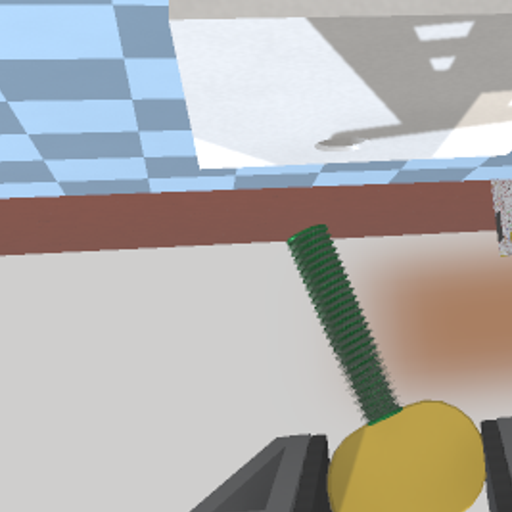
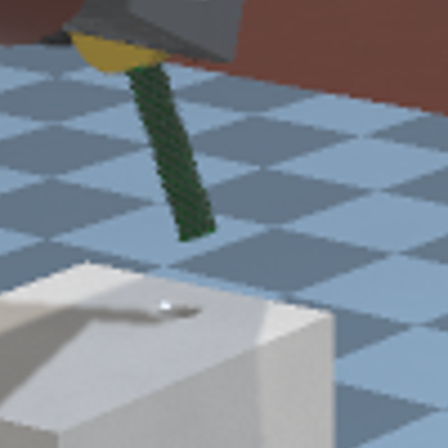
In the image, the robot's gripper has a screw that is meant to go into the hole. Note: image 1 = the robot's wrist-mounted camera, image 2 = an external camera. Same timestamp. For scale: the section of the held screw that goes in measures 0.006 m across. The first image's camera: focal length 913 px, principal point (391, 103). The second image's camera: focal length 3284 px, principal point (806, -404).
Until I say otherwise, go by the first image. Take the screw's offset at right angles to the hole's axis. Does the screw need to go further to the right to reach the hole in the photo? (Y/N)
Y
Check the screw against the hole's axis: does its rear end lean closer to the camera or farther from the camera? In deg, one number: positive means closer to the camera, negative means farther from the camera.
3
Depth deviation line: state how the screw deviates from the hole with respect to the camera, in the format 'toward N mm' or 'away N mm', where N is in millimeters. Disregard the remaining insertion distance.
toward 2.0 mm
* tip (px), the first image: (306, 233)
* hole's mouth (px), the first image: (342, 144)
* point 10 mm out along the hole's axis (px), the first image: (347, 216)
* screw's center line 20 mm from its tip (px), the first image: (367, 378)
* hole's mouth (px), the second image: (175, 310)
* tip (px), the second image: (199, 235)
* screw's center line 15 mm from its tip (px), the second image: (166, 133)
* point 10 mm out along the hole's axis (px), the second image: (174, 241)
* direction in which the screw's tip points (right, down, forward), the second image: [0.31, 0.95, 0.00]
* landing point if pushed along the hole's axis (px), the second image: (200, 320)
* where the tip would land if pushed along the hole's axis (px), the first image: (301, 143)
